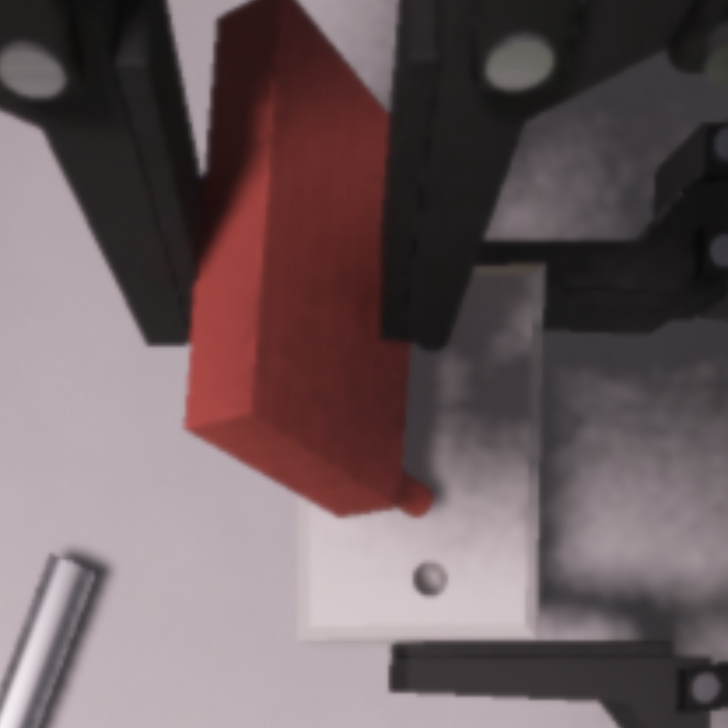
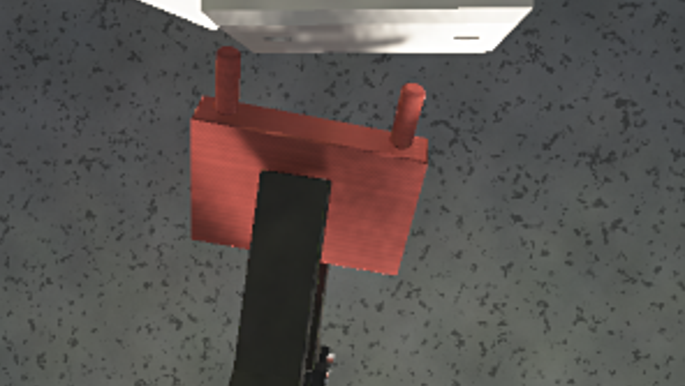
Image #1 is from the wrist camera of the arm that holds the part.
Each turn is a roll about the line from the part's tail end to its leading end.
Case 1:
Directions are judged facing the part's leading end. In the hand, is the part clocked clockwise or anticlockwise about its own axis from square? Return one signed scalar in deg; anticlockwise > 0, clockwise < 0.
5

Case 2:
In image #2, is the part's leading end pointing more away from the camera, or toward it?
toward

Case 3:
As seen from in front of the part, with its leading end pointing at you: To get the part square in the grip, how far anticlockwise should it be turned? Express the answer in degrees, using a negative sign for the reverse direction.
-5

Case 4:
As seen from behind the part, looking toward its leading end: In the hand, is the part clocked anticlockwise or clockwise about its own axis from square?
clockwise
